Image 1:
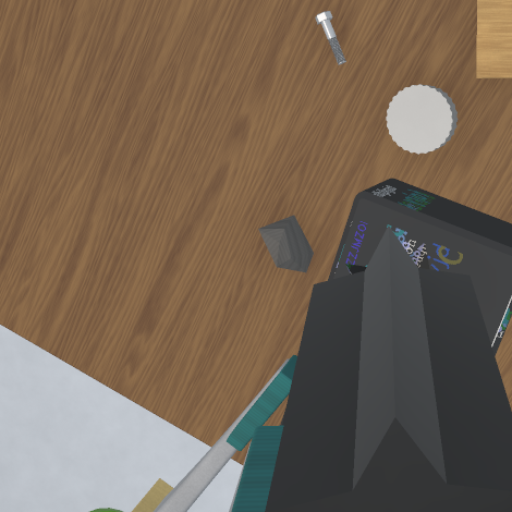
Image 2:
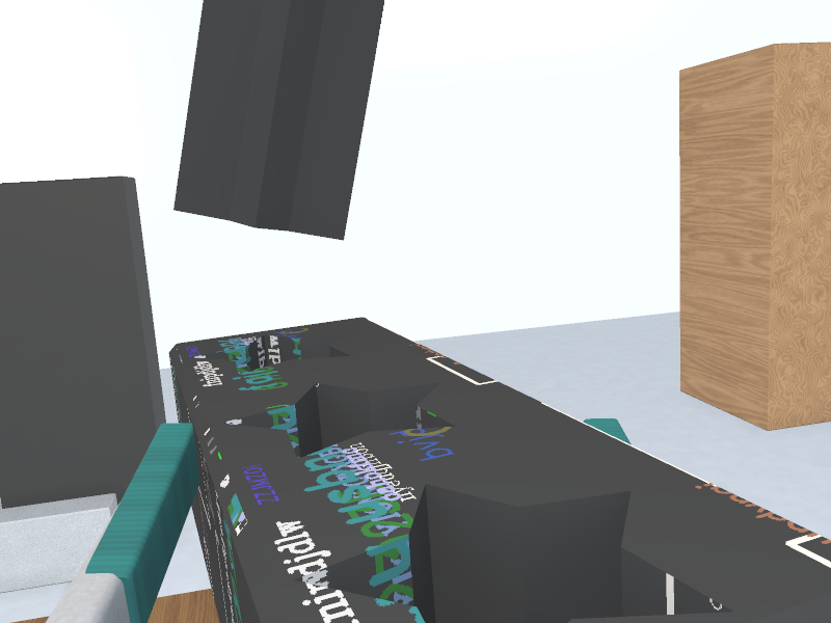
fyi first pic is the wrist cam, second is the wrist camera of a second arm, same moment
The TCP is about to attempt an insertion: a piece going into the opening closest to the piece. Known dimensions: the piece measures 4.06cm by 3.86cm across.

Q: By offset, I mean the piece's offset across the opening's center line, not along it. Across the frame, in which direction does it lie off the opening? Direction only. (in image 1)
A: right
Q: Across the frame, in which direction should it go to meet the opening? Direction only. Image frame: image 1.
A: left
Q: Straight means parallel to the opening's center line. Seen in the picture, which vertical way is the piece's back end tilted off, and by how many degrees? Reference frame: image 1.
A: Down, 7°
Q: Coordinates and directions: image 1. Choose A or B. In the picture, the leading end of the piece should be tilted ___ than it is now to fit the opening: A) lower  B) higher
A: A
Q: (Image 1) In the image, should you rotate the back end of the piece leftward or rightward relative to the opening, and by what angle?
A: Leftward, 13°
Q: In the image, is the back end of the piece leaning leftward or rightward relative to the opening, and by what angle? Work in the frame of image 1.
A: Rightward, 13°
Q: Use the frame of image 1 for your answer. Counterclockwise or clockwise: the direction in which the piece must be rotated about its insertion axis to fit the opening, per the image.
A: clockwise
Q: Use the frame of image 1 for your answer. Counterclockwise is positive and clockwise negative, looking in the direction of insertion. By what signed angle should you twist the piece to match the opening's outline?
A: -22°
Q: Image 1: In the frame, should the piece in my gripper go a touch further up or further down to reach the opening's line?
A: down
